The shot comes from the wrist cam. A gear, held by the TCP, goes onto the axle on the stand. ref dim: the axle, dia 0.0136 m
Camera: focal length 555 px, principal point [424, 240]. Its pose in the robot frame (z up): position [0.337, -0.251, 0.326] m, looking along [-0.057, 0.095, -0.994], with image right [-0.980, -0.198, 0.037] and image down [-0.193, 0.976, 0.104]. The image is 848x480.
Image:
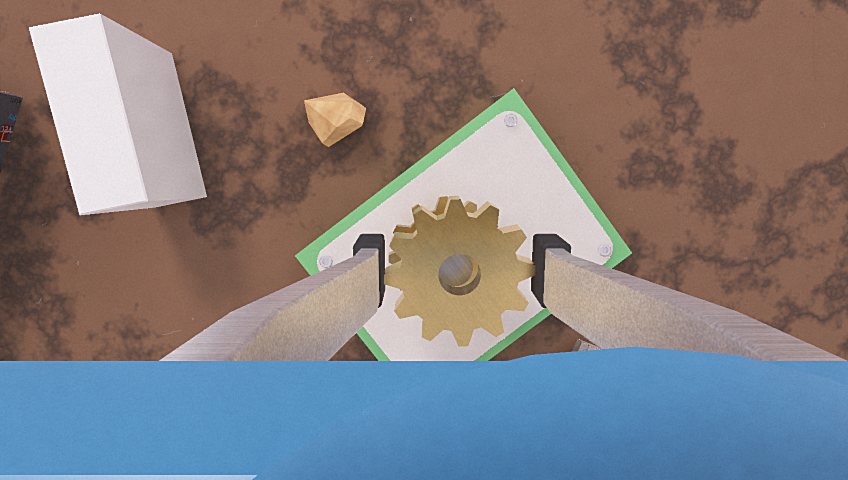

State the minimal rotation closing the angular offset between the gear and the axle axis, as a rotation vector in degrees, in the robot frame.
[6, -1, 0]

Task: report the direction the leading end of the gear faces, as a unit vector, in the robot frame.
[-0.02, -0.10, -1.00]

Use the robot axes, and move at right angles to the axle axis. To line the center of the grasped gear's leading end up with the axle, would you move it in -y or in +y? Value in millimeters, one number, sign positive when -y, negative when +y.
-2

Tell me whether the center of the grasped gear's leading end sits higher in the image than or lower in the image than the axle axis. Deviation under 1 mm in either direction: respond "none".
Higher

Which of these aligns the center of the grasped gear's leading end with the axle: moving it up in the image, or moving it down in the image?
Down

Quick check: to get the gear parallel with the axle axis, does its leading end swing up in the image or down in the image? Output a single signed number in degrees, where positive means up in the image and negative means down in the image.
-5.3

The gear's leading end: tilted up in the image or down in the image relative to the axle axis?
Up

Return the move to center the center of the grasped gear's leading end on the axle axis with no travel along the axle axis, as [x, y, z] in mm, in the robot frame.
[-0.2, 1.8, 0.0]

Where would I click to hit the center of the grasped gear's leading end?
[457, 267]

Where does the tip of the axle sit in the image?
[455, 268]

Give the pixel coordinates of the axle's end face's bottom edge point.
[454, 286]

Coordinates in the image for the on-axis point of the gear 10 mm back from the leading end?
[459, 274]

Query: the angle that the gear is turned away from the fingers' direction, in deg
0.0°

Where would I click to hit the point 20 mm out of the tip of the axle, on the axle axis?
[460, 277]

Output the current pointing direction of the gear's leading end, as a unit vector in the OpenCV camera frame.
[0.00, -0.20, 0.98]

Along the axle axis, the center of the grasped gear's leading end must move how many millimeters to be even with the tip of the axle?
Unclear from nearly end-on: about 0 to 12 mm. A look from the side would help.

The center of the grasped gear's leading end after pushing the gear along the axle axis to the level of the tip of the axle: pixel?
[455, 263]

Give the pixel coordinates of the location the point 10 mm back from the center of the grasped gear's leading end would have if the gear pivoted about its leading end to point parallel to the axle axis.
[460, 271]
